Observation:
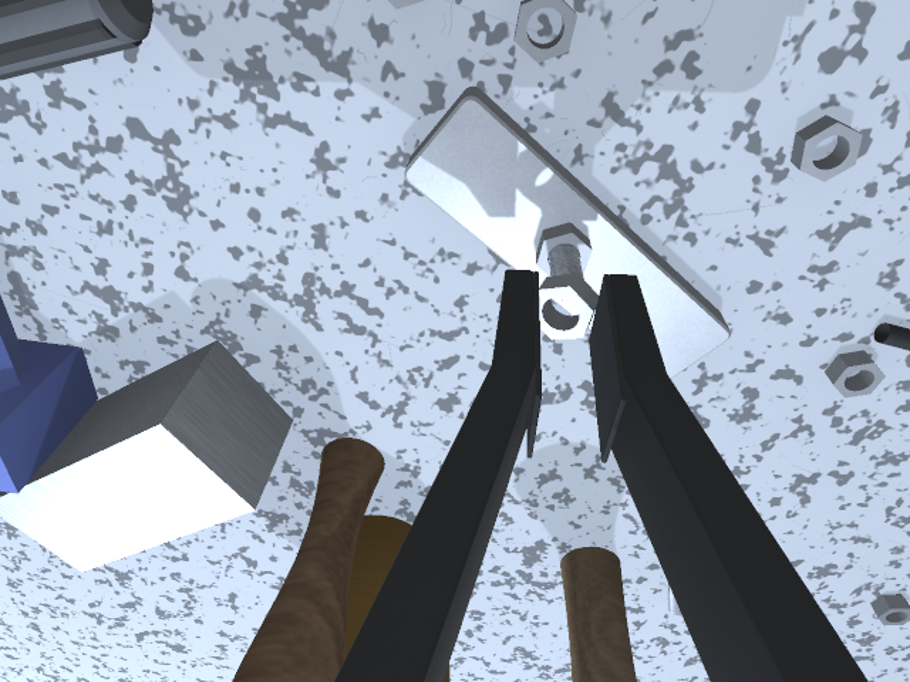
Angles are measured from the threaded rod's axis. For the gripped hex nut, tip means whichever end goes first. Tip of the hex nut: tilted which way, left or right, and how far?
19° to the right
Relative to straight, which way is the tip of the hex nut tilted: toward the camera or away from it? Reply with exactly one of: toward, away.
away
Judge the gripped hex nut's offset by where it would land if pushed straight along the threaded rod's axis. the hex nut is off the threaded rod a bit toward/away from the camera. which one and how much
toward, 2.0 mm
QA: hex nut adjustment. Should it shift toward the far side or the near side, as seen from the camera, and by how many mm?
Far side, 2.0 mm
